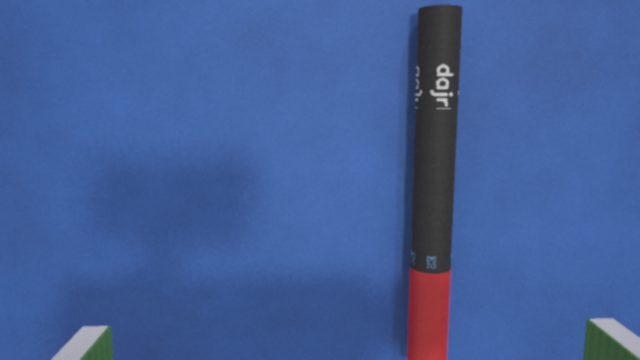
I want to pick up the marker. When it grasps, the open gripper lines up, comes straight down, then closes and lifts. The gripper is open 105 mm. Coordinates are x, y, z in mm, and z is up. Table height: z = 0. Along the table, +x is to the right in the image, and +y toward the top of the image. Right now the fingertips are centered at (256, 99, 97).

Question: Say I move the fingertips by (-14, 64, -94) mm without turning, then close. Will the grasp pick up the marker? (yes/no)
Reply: no
